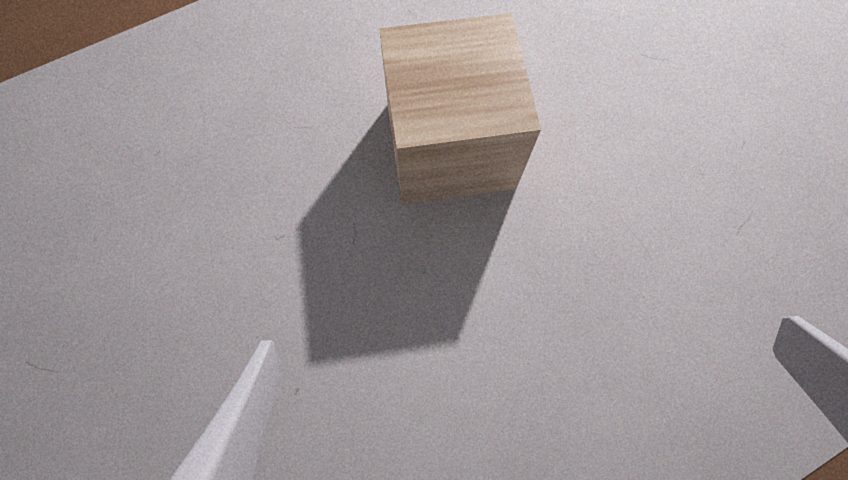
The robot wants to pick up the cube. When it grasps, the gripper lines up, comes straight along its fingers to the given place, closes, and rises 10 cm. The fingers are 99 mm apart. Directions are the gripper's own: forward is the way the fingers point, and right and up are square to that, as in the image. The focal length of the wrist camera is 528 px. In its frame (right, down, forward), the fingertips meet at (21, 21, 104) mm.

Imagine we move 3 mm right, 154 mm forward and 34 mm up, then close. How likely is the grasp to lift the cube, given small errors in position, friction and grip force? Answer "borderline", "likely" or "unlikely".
unlikely

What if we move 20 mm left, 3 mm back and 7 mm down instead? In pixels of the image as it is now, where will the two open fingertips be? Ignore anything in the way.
(178, 402) and (680, 378)

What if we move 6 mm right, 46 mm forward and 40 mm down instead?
(347, 363) and (667, 348)

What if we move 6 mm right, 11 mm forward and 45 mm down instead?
(338, 469) and (726, 449)

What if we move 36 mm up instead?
(242, 180) and (835, 157)

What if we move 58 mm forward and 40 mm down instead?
(333, 338) and (633, 325)

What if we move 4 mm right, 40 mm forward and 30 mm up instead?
(310, 148) and (722, 132)
